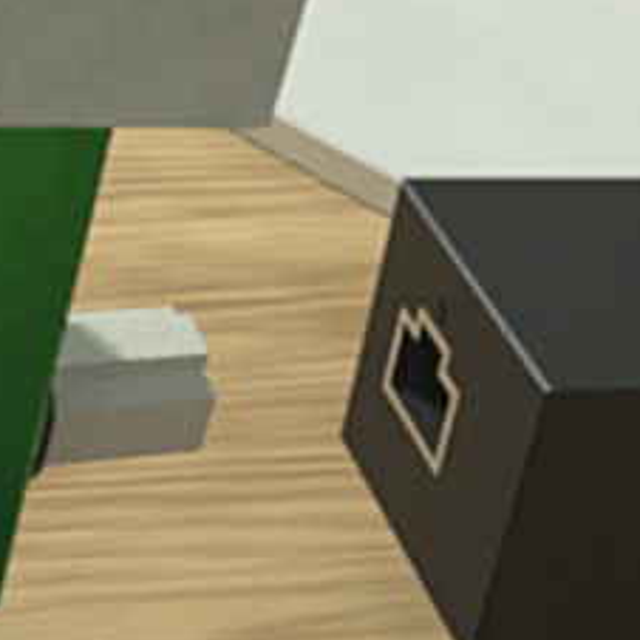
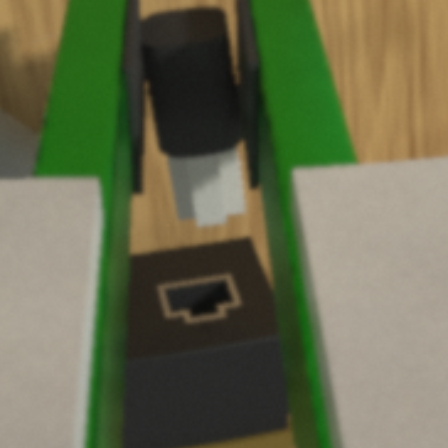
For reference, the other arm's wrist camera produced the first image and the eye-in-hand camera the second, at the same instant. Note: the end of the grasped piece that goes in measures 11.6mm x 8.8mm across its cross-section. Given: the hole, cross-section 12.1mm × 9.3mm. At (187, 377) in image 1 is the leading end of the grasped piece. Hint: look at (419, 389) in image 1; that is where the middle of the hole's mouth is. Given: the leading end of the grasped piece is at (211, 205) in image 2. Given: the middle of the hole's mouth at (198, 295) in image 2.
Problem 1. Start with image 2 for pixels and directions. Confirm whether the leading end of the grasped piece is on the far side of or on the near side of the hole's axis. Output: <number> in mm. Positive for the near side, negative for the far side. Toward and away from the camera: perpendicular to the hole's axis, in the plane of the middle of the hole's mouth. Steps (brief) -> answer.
Image 2: tip at (211, 205), hole at (198, 295)
Image 1: tip at (187, 377), hole at (419, 389)
Let g be the gap along the axis, d the offset away from image 2's camera, and s the offset to the right in image 2
s ≈ 2.8 mm
In image 2 it looks 15.8 mm out along the axis: 0.73 g + 0.69 d - 0.01 s = 15.8
In image 1 it looks -1.6 mm across the axis (down is positive): 0.69 d - 0.72 s = -1.6
Solving: g = 21.1 mm, d = 0.6 mm
=> -0.6
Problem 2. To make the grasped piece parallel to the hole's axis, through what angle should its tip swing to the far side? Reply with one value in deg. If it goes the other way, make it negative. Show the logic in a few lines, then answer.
If it were straight, the grasped piece would be seen about 52° from end-on
It's seen about 51° from end-on
Its back end leans 52 - 51 = 1° to the near side, so its tip points to the far side
=> -1
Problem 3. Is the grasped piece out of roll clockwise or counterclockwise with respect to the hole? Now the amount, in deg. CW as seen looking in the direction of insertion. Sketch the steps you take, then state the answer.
Across its tip, its midline runs from (178, 209) to (244, 201)
Matched to the hole, that would run from (178, 213) to (243, 198)
So it's rolled about 10° clockwise
=> 10° clockwise
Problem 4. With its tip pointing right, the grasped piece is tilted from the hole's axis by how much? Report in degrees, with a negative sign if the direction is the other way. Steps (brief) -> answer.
Tip at (211, 205)
30 mm back along its center line: (188, 60)
If it were straight, that would be at (206, 57)
The difference has a component of 17.5 px left
At about 6.31 px/mm, that's 17.5 / 6.31 = 2.8 mm
Its back end leans asin(2.8 / 30) = 5° that way, so its tip points right
=> 5
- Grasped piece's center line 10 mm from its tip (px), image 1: (81, 387)
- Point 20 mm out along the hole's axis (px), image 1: (209, 396)
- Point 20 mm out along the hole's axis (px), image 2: (195, 213)
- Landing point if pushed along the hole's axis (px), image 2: (214, 293)
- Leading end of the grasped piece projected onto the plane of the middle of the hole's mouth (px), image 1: (408, 372)
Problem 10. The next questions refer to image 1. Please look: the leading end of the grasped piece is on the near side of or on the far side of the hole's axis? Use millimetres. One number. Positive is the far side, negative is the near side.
2.4
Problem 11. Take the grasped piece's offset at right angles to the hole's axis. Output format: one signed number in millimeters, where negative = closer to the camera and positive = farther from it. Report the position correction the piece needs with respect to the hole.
-2.4
